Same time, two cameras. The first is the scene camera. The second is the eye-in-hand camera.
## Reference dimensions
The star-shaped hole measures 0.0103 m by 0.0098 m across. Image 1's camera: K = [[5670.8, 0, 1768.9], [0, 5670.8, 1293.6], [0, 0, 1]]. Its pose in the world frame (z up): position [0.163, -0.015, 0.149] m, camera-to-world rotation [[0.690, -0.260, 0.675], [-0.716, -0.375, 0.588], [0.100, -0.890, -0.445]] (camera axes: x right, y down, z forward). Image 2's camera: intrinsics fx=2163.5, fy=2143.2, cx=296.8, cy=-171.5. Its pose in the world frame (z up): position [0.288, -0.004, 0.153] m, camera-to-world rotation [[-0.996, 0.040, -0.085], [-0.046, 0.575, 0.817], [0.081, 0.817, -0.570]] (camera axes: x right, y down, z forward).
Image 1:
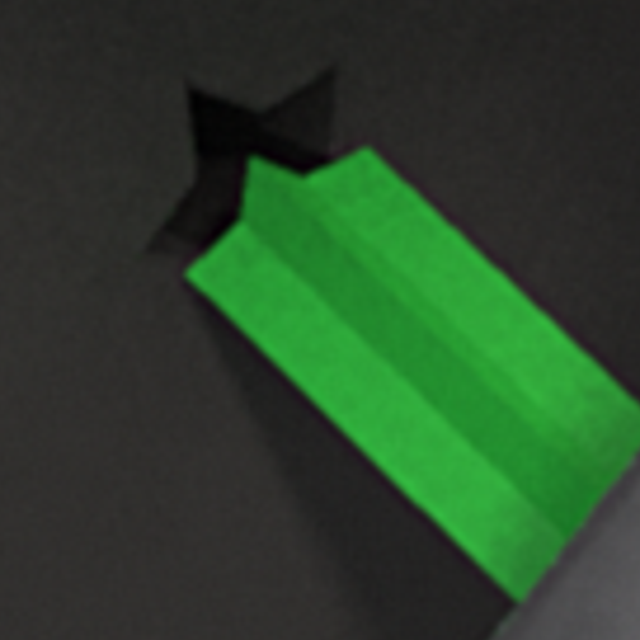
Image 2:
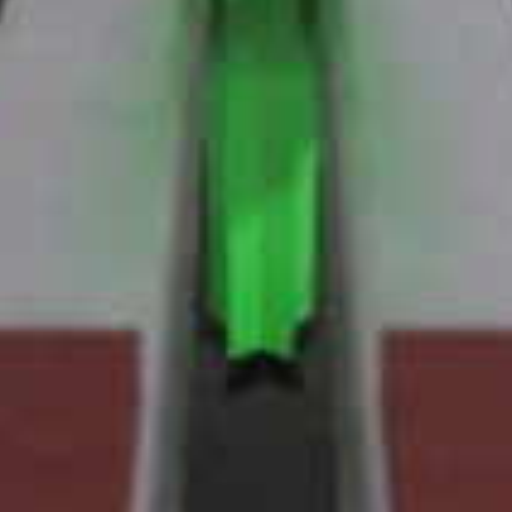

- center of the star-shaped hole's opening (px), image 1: (269, 193)
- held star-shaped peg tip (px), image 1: (289, 234)
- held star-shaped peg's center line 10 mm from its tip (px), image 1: (440, 381)
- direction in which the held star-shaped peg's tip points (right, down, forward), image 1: [-0.66, -0.61, 0.43]
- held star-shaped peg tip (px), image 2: (261, 324)
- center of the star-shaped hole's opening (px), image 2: (261, 344)
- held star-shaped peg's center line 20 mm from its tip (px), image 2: (261, 156)
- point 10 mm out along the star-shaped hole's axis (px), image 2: (265, 296)
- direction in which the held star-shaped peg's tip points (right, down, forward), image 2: [-0.01, 0.79, 0.62]
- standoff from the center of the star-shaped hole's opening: 1 mm
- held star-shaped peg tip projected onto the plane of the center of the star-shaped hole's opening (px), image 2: (260, 331)
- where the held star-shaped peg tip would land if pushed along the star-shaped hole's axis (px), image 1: (268, 224)
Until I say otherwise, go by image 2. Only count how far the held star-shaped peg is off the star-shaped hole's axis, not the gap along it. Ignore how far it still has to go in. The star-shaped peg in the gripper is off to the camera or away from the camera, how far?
Away from the camera, 1 mm.
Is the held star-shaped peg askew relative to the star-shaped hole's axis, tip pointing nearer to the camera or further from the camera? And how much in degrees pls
17 deg nearer
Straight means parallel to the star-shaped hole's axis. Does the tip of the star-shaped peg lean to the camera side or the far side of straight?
It leans to the camera side, by 17°.
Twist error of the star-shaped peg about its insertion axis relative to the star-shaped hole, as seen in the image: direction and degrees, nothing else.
clockwise 5°
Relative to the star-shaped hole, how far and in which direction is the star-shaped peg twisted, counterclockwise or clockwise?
It's twisted 5° clockwise.
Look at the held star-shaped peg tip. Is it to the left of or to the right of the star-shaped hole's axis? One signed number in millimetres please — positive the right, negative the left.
0
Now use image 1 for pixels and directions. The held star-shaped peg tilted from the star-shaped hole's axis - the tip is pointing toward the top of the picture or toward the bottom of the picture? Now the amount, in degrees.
14 deg up
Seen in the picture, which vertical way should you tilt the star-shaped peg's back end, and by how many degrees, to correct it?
Up, 14°
